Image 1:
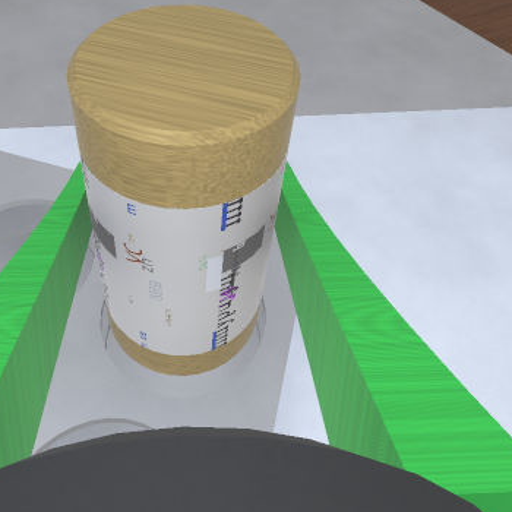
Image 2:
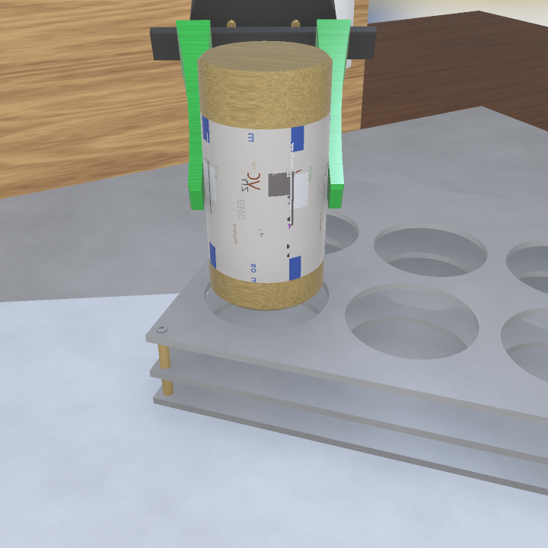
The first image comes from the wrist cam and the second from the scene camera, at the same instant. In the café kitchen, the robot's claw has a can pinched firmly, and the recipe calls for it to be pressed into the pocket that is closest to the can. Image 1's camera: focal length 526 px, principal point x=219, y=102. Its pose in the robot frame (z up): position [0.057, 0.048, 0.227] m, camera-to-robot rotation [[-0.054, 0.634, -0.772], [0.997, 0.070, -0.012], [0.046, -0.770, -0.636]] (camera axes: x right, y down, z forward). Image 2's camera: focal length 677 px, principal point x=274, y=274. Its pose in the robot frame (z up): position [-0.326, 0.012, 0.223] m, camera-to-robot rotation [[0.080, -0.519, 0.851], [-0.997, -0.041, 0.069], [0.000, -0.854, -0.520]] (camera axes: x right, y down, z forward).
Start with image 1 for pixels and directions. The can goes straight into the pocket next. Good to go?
Yes. It's lined up and straight, so push it straight in.
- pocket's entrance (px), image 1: x=183, y=309
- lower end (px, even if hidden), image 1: x=183, y=300
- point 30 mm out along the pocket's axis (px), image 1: x=184, y=264
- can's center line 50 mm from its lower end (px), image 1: x=184, y=214
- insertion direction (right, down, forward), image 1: [-0.05, 0.77, 0.64]
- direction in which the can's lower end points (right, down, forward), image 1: [-0.05, 0.77, 0.64]
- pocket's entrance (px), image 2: x=266, y=292
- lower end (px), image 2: x=266, y=281
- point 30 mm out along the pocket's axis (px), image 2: x=266, y=239
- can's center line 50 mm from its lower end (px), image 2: x=265, y=187
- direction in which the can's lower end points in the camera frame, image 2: [0.00, 0.85, 0.52]
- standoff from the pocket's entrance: 7 mm
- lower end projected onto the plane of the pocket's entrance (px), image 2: x=266, y=292
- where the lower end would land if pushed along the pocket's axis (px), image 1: x=183, y=309

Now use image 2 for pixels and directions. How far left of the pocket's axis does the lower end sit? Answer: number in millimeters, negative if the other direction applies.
0
